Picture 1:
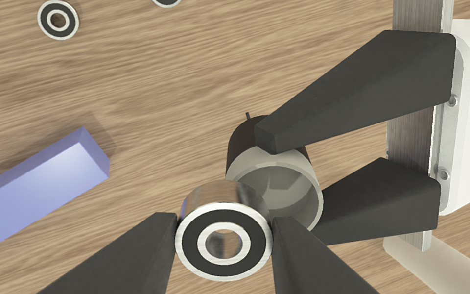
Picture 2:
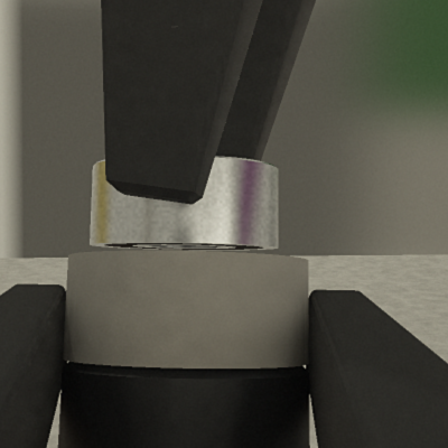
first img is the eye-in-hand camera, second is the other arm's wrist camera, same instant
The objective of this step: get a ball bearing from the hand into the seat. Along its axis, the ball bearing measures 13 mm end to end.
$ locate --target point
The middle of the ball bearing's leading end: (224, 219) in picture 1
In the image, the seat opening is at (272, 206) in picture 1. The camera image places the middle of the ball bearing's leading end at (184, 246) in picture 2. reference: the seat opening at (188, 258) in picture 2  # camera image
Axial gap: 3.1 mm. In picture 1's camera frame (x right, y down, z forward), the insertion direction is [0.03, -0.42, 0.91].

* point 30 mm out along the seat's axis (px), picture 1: (280, 267)
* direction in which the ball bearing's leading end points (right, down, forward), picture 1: [-0.01, -0.42, 0.91]
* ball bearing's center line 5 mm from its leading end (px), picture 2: (184, 216)
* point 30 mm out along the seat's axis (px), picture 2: (193, 63)
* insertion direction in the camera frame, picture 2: [-0.02, 0.97, -0.22]
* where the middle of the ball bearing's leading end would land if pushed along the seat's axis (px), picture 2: (183, 265)
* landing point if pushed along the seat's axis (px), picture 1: (224, 214)

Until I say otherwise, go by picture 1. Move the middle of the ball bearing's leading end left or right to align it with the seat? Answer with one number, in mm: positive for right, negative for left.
17.1

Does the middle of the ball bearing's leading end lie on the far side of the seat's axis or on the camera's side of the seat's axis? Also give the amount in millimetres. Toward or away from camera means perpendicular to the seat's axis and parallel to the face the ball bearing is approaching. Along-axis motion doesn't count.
far side, 2.9 mm

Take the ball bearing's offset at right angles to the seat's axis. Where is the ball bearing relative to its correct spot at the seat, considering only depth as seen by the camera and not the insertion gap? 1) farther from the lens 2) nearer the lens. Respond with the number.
1

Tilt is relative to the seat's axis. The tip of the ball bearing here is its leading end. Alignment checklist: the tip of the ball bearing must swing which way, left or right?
right

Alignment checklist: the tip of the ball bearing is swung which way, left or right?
left
